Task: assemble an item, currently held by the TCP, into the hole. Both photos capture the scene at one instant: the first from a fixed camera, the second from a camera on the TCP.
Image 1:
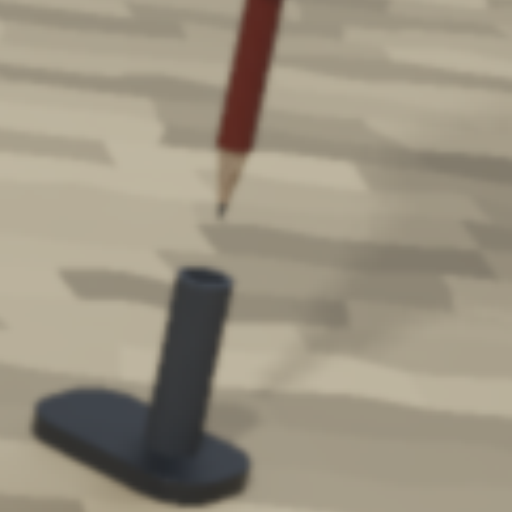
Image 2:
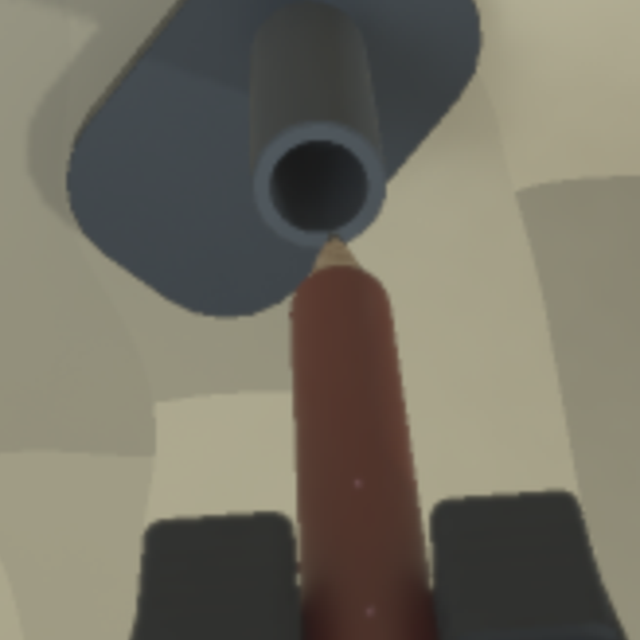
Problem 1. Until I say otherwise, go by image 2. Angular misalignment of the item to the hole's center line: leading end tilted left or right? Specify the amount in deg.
0°
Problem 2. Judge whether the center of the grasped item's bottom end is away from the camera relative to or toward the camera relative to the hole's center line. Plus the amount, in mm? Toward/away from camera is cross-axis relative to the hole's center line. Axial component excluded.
0.4 mm toward
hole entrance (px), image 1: (205, 275)
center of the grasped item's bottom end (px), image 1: (219, 220)
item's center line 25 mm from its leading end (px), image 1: (240, 119)
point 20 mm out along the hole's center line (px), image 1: (221, 196)
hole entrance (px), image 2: (318, 186)
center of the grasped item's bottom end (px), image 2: (333, 235)
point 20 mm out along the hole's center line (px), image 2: (324, 262)
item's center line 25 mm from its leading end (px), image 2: (343, 346)
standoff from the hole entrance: 14.5 mm
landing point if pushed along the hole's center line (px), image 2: (328, 182)
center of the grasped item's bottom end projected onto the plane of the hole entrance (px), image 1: (207, 277)
